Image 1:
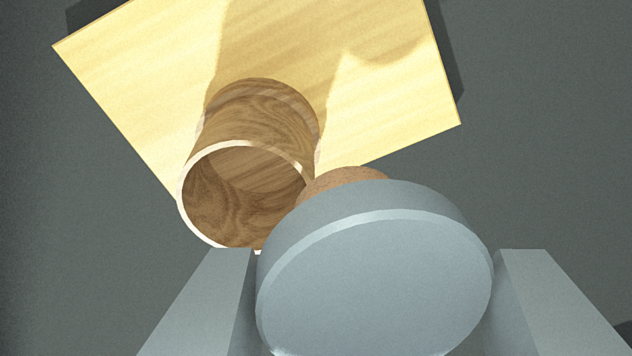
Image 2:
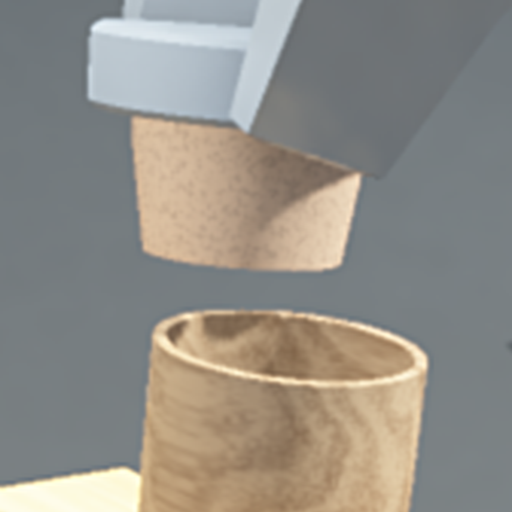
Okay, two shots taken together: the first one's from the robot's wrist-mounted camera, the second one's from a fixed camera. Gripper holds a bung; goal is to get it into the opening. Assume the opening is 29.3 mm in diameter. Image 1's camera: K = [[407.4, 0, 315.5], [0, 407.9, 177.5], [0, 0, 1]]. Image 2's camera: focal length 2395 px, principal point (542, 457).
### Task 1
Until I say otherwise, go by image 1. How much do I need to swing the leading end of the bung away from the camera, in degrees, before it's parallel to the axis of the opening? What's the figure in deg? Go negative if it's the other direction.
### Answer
-1
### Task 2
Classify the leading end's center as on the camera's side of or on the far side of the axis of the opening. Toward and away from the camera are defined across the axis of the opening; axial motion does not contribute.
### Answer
Camera's side
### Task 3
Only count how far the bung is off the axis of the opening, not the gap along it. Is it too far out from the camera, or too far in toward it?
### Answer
Too far in toward the camera, 1 mm.
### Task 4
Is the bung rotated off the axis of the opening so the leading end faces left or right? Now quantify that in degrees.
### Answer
Left, 5°
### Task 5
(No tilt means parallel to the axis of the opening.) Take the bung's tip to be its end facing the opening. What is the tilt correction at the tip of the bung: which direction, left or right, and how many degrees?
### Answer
Right, 5°
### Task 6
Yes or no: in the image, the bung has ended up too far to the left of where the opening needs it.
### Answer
No
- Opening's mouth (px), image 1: (246, 202)
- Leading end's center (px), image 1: (348, 214)
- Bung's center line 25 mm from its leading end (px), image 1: (375, 302)
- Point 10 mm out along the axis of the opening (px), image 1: (240, 230)
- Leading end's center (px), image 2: (242, 255)
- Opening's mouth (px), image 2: (291, 346)
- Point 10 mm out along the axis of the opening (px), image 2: (300, 262)
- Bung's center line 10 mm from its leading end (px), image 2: (247, 174)
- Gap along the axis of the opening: 5 mm
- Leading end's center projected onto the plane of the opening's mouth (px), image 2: (238, 295)
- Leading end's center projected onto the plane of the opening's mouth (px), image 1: (346, 200)
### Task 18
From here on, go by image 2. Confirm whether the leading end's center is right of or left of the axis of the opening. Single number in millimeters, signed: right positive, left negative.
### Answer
-7
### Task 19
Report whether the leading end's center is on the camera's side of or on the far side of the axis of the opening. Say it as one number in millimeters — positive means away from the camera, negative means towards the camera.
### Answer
22
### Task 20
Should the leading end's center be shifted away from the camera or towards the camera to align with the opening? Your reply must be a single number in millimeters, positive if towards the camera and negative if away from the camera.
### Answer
22
